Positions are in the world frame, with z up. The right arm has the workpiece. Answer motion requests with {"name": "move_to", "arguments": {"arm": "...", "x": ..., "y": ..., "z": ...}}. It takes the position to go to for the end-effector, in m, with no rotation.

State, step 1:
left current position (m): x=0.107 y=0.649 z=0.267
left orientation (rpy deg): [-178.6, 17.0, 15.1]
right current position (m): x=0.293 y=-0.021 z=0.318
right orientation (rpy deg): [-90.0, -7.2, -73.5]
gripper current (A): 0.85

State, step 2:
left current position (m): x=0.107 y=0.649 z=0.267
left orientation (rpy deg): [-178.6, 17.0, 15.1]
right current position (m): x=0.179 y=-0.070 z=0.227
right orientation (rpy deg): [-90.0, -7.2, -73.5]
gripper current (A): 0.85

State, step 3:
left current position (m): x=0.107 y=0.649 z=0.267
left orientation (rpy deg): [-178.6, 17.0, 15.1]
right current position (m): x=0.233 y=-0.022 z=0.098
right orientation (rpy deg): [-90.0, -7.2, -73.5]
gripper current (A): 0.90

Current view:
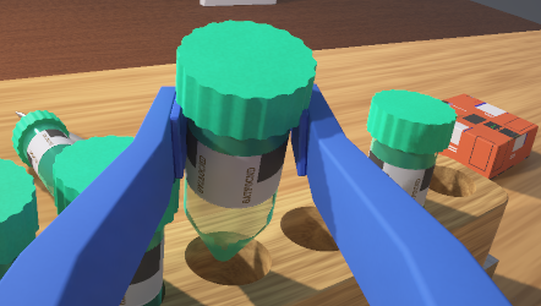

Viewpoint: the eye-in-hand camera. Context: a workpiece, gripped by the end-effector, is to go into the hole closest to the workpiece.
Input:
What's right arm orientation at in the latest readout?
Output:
[-90.0, -7.2, -73.5]
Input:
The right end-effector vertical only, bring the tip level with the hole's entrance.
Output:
{"name": "move_to", "arguments": {"arm": "right", "x": 0.233, "y": -0.022, "z": 0.097}}
